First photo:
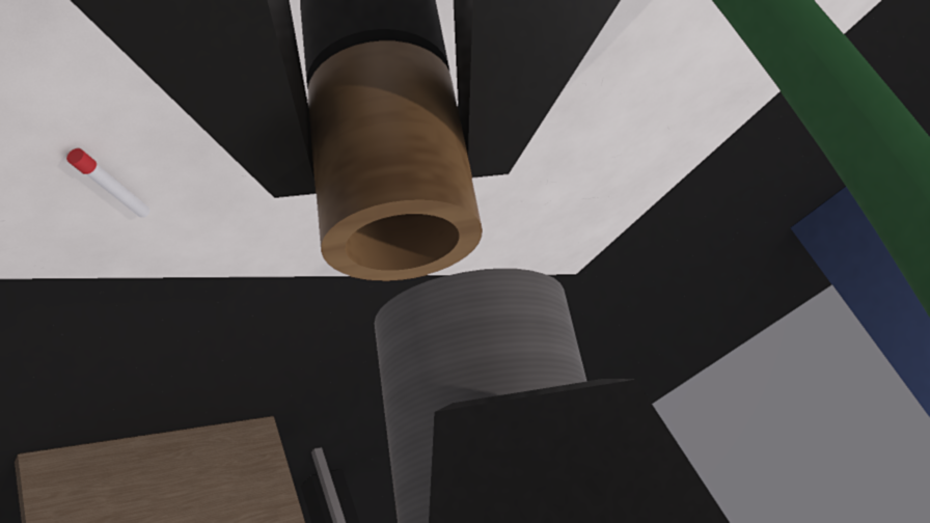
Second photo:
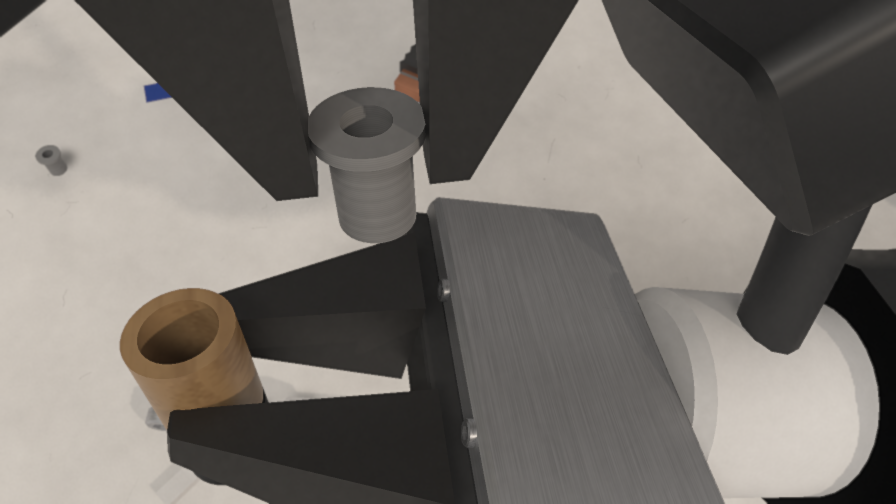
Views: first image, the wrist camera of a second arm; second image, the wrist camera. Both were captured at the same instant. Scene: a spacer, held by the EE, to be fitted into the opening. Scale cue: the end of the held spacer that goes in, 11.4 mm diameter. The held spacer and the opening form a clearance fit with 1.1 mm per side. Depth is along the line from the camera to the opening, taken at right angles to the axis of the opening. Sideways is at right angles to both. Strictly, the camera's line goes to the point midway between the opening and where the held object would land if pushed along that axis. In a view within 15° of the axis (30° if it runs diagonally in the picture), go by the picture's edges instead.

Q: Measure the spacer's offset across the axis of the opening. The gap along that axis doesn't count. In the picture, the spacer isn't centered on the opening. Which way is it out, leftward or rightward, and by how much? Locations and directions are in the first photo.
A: Rightward, 4.4 mm

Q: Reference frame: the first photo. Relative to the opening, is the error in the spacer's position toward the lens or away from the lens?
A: Toward the lens

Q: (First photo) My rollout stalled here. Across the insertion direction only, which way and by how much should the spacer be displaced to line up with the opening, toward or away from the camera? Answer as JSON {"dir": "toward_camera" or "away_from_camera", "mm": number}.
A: {"dir": "away_from_camera", "mm": 35.7}

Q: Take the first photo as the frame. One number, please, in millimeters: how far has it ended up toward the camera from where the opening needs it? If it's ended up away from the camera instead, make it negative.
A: +35.7 mm
